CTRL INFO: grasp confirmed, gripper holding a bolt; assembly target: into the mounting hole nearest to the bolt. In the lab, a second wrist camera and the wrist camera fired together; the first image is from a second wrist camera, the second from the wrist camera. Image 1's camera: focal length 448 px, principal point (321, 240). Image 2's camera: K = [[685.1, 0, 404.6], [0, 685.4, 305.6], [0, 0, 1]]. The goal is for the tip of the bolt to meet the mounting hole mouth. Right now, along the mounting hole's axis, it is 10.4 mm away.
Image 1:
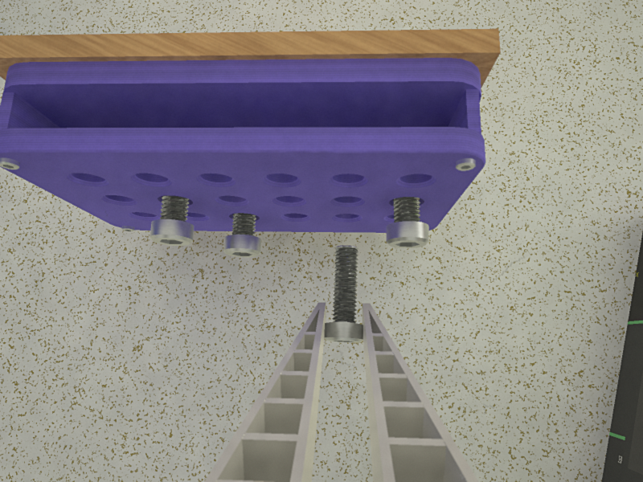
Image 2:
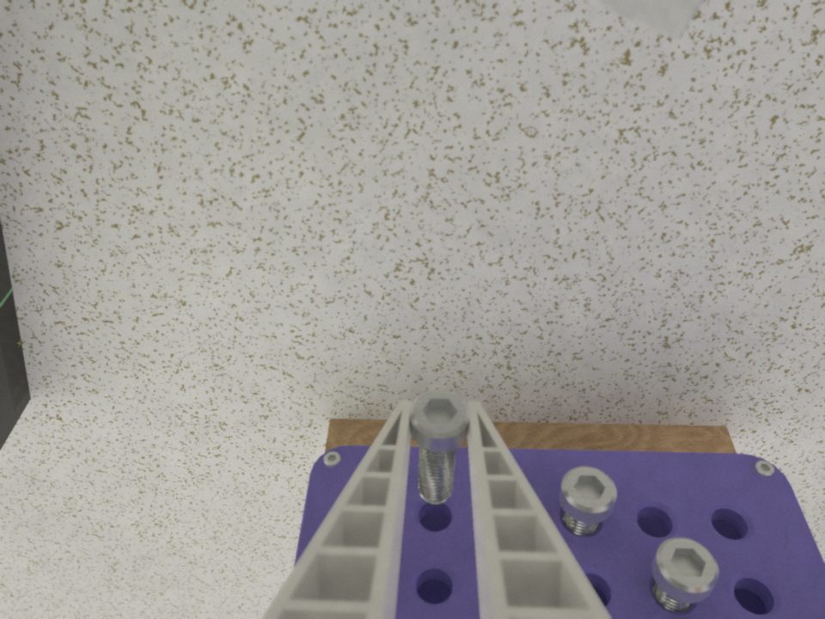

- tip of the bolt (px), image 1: (346, 248)
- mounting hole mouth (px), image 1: (347, 218)
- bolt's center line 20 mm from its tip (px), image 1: (344, 307)
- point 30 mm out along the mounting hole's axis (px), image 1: (346, 306)
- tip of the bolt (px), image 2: (435, 489)
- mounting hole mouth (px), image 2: (435, 513)
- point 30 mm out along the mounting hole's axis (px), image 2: (435, 438)
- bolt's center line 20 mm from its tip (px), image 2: (438, 440)
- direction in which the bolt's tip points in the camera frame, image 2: [0.00, 0.71, 0.70]
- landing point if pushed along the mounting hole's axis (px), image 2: (435, 514)
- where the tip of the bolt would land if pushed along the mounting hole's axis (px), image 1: (347, 218)
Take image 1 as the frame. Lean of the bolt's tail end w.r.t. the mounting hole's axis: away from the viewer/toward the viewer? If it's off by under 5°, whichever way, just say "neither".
neither
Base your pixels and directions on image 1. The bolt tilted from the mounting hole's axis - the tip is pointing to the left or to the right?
right
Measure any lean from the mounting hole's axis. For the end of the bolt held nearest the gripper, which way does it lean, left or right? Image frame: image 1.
left
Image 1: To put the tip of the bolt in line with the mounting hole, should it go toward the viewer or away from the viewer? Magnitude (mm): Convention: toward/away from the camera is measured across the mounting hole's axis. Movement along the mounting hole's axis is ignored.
0.0 mm
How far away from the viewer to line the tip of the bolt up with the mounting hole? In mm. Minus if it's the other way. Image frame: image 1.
0.0
